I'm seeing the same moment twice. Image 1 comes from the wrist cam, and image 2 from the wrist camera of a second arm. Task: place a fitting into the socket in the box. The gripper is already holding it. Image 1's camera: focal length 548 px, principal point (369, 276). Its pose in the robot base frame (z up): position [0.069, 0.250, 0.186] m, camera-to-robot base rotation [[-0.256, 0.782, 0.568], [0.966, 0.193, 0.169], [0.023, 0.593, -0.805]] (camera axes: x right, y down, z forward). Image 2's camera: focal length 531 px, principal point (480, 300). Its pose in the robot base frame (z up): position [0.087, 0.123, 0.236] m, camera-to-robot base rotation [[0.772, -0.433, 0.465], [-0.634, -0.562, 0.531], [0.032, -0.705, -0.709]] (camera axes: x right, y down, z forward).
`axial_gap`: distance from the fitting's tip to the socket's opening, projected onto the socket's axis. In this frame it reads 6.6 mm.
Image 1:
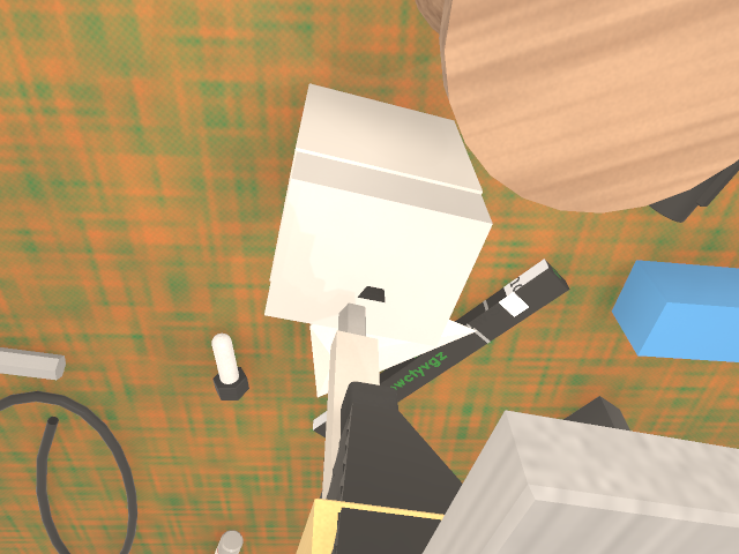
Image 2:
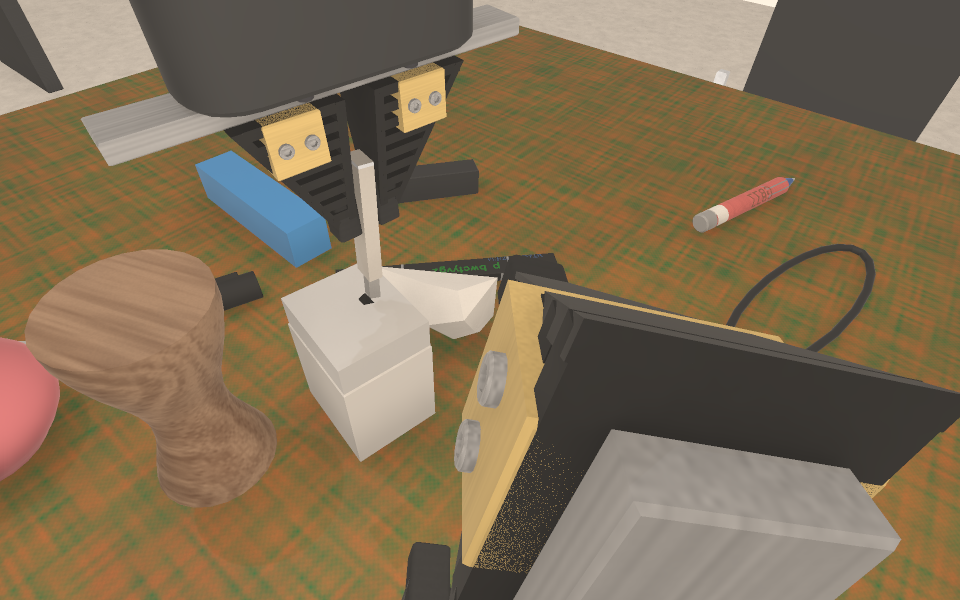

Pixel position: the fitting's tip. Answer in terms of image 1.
(354, 309)
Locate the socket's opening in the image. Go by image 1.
(373, 293)
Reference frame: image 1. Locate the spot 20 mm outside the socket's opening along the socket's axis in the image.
(375, 345)
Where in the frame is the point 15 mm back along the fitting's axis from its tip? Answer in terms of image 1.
(354, 352)
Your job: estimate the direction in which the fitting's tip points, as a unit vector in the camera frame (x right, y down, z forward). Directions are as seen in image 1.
[-0.01, -0.63, 0.78]
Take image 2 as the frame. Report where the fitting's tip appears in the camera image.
(372, 293)
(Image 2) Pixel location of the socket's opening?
(365, 299)
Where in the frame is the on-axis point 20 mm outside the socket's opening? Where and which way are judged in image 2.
(359, 265)
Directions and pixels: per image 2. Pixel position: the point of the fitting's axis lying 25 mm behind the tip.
(367, 246)
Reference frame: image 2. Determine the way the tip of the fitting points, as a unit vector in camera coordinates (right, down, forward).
[-0.07, 0.73, 0.68]
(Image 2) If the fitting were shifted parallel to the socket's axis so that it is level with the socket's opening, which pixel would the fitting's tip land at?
(373, 304)
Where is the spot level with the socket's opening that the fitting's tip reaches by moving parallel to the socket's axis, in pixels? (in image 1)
(354, 294)
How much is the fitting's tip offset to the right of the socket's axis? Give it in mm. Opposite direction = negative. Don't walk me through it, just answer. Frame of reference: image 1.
-5.1
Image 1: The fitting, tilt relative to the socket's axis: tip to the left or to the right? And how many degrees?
1° right
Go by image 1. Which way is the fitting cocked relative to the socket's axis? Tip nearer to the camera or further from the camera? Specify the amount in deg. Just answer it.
3° nearer
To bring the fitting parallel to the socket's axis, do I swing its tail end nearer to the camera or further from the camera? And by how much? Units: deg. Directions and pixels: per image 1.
3° nearer
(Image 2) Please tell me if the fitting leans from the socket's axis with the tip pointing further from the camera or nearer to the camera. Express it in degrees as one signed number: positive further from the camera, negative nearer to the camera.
-1
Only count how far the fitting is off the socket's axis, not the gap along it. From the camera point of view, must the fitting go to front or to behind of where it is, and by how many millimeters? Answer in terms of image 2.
To behind, 3.9 mm
